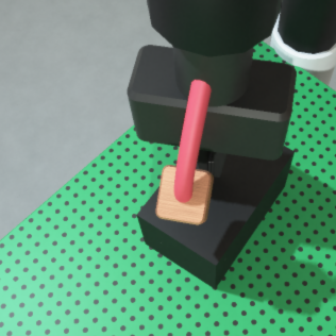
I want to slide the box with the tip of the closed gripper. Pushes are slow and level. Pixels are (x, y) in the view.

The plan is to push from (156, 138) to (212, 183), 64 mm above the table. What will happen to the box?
It slides along with almost no turn.
